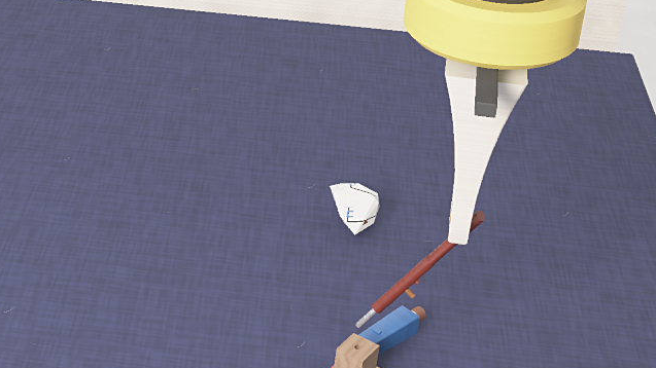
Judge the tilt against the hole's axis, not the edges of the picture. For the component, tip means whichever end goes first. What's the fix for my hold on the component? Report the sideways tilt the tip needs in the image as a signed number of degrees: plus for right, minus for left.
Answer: 34°
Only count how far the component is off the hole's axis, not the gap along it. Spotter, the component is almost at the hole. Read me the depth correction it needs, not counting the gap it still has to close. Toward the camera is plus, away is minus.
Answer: +1 mm
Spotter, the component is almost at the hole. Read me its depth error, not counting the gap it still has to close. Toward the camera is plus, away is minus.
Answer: -1 mm
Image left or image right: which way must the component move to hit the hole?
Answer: Image right
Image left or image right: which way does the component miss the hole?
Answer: Image left
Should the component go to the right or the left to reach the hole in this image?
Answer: The right
